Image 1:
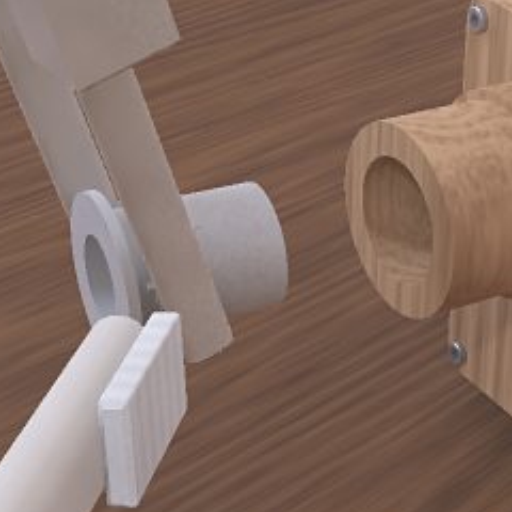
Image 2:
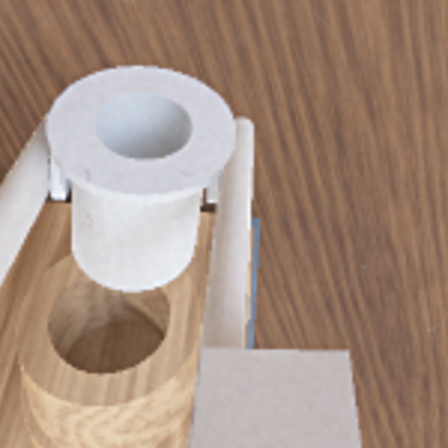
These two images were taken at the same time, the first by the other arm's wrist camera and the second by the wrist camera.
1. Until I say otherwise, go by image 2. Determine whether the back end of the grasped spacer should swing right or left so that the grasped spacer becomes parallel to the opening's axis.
Left

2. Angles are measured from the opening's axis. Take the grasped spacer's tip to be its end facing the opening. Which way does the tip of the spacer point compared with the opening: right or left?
Left

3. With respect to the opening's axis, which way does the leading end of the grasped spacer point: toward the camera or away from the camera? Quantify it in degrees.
0 deg
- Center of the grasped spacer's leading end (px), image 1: (262, 243)
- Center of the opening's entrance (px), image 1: (396, 220)
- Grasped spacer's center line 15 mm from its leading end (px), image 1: (182, 261)
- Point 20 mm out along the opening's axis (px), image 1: (302, 245)
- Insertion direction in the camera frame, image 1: [0.78, -0.21, 0.59]
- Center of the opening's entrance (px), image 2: (110, 317)
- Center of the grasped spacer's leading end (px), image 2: (134, 239)
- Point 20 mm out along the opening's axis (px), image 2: (103, 258)
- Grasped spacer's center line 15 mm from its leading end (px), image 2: (138, 185)
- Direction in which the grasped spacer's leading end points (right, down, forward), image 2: [-0.16, 0.78, 0.60]
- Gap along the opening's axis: 24.9 mm
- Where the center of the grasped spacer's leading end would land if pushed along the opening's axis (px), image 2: (139, 314)
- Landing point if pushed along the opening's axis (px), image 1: (380, 213)
